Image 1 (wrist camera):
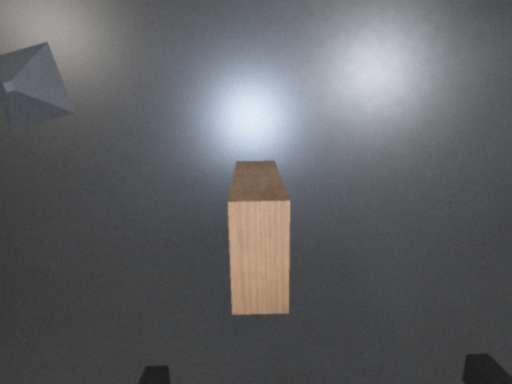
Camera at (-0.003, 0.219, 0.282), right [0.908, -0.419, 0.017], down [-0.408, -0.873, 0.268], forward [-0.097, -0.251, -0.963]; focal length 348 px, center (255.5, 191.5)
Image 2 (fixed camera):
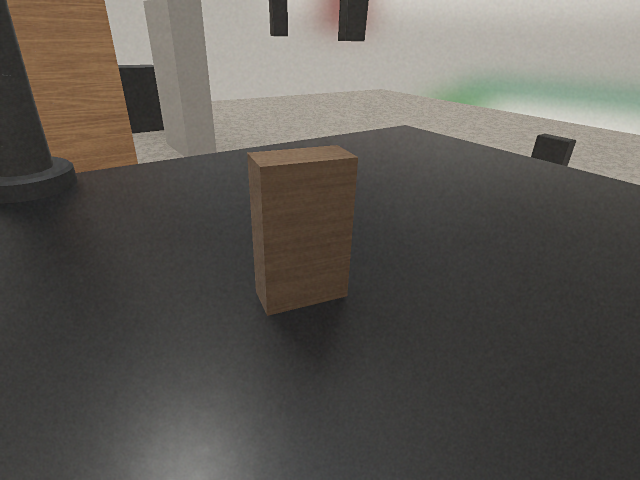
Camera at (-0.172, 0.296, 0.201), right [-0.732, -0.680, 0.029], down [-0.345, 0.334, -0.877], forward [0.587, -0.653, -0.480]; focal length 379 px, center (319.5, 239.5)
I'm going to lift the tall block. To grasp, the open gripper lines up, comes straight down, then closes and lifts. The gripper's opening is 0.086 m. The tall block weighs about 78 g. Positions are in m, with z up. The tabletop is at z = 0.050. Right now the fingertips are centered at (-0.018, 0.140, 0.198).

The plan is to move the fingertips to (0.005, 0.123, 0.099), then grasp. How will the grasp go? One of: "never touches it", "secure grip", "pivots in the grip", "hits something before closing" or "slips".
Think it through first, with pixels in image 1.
Open fingertips: (259, 248) and (409, 243)
Their height above the table: 0.049 m
Way in: a finger hits the tall block at (260, 298).
Answer: hits something before closing

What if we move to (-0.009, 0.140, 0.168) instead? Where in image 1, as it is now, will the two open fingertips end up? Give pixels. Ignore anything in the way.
(209, 306) and (439, 298)

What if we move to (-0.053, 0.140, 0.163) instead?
(111, 340) and (328, 332)
